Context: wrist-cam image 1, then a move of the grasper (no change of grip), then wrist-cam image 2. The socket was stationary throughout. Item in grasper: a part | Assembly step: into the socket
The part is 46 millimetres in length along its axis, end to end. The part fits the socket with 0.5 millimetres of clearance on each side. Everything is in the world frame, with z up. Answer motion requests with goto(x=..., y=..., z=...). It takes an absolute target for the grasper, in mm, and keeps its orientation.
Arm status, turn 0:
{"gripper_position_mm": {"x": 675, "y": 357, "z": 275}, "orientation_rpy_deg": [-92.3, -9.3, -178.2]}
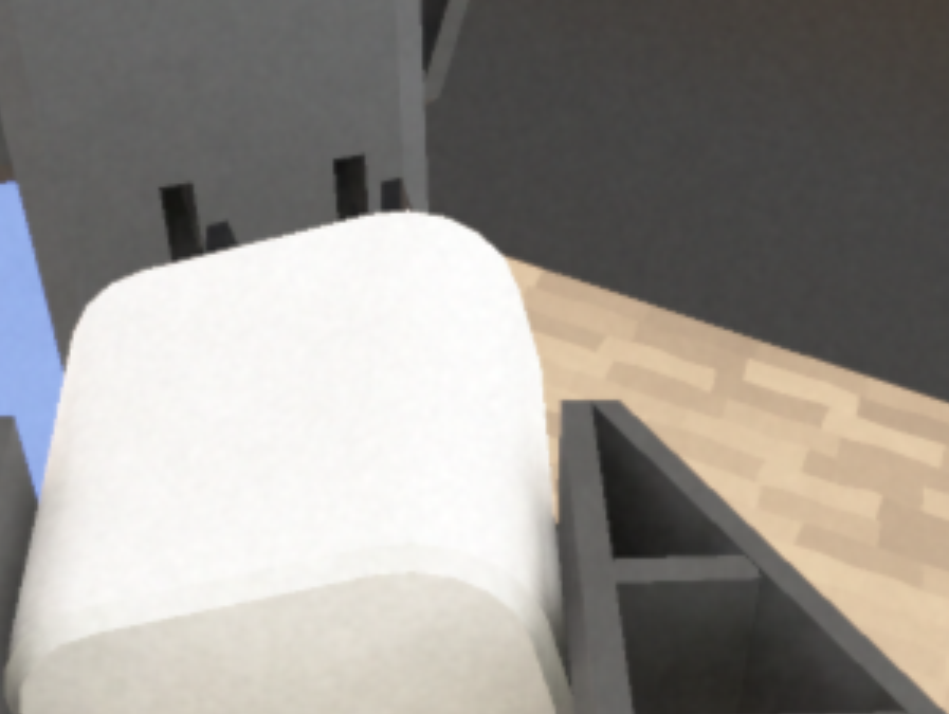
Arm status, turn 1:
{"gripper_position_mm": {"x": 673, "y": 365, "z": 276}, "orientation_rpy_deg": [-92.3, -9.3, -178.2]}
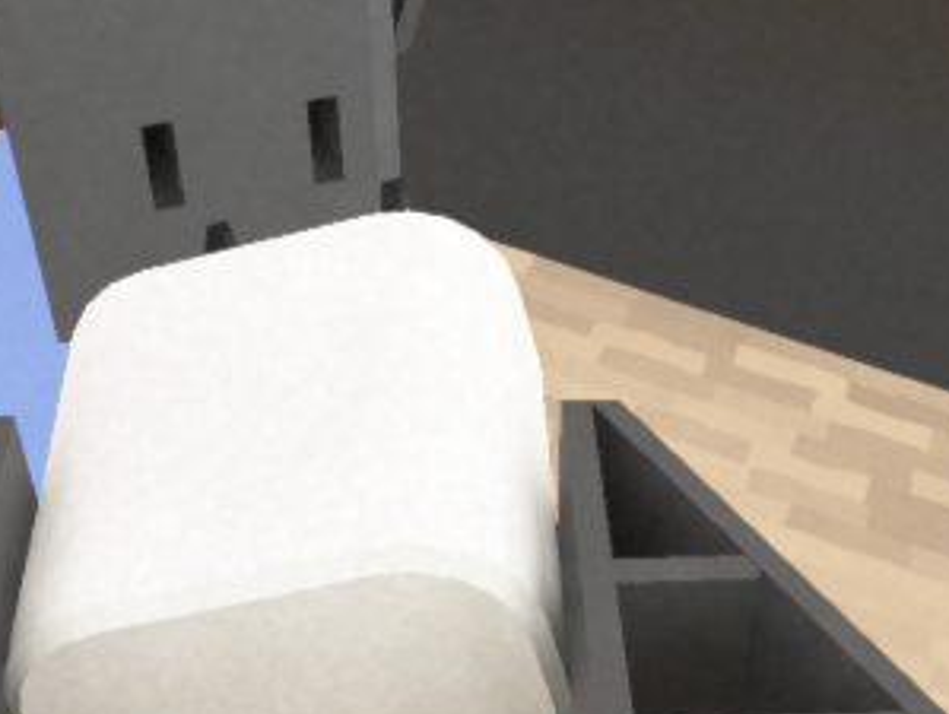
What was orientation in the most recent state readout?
[-92.3, -9.3, -178.2]

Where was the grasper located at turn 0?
{"x": 675, "y": 357, "z": 275}
